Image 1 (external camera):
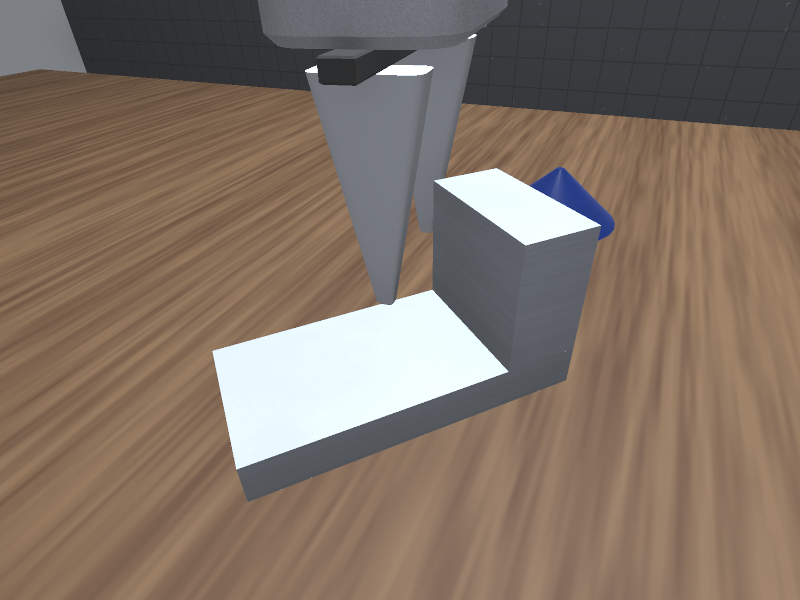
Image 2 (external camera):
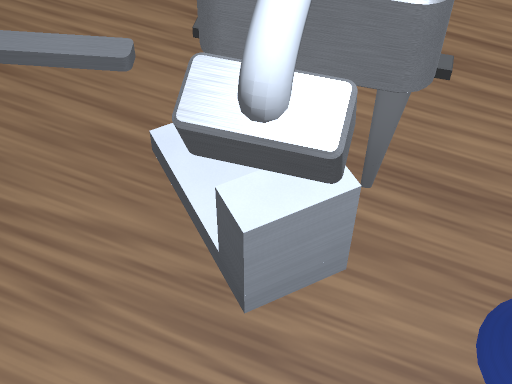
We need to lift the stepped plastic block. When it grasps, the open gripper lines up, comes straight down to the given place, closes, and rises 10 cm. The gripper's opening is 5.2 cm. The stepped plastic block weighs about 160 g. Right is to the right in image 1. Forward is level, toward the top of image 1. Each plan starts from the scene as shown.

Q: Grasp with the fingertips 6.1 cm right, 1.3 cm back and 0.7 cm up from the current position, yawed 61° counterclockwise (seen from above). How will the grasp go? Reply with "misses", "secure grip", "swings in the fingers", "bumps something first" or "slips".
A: bumps something first

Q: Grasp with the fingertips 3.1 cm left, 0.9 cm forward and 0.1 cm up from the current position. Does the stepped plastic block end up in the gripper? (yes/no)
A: no

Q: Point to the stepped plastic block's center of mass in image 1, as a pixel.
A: (437, 323)

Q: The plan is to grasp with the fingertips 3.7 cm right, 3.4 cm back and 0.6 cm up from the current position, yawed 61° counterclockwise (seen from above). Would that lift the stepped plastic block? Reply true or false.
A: false

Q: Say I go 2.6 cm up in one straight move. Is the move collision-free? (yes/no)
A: yes

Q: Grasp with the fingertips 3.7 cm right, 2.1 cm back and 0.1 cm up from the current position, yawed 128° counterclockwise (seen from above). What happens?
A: It's held firmly, and lifts cleanly.
